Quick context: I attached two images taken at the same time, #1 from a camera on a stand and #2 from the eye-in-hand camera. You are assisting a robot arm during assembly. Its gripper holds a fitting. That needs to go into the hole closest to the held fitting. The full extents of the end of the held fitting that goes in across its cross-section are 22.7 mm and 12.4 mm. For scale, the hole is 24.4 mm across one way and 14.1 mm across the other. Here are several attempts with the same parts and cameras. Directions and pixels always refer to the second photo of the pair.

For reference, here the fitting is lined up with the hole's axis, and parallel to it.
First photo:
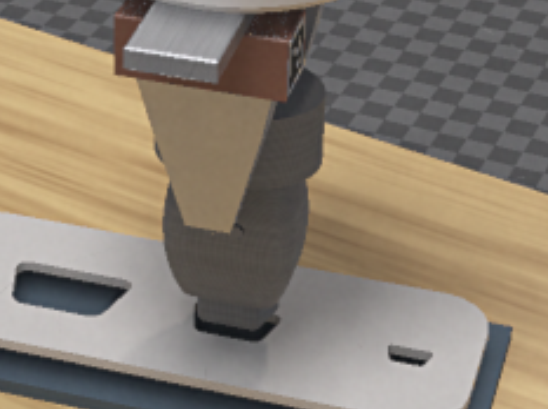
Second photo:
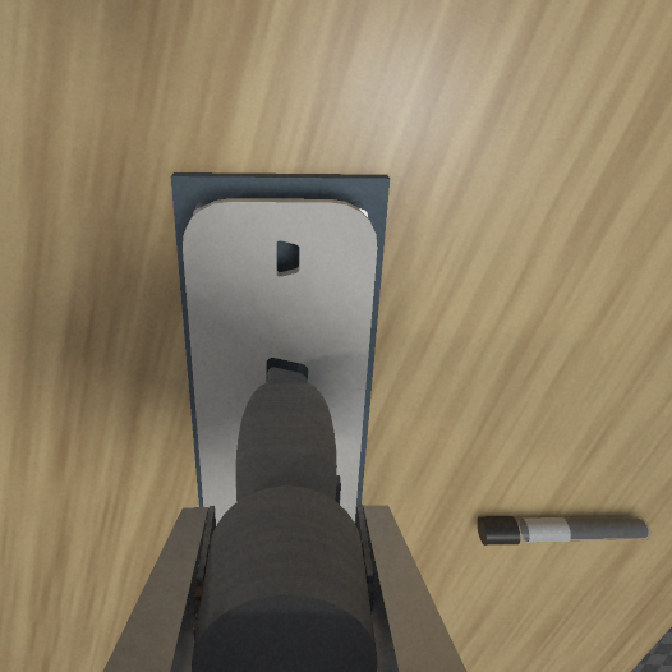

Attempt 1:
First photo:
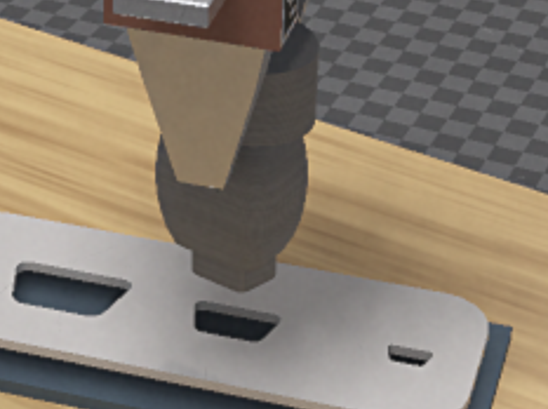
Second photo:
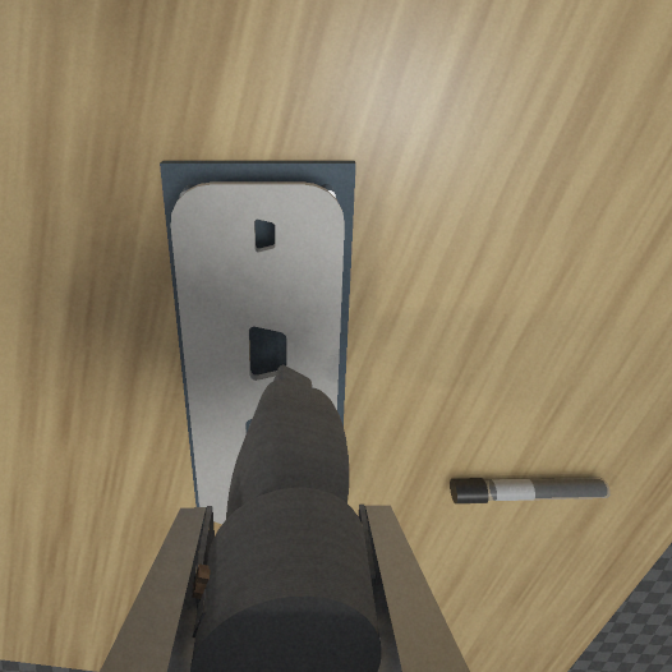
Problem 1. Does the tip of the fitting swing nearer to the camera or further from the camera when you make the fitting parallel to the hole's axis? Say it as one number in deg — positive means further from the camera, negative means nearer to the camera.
0
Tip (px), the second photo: (287, 393)
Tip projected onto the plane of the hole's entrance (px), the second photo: (287, 353)
